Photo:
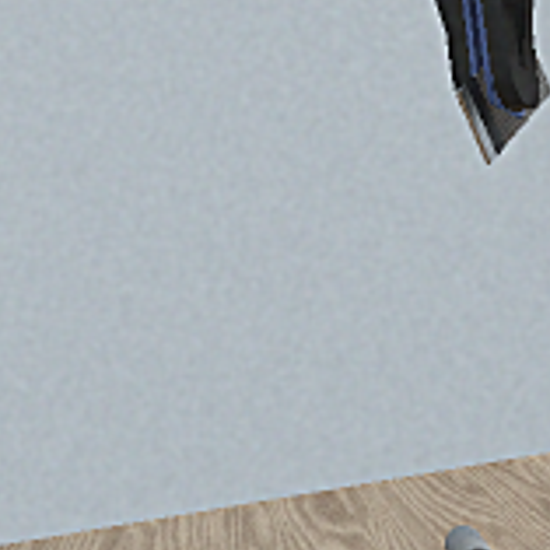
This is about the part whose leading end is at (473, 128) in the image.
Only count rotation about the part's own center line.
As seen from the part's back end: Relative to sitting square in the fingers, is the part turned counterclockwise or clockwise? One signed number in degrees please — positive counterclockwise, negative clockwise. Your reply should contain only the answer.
-5
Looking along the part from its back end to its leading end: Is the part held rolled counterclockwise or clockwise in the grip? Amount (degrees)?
Clockwise, 5 degrees
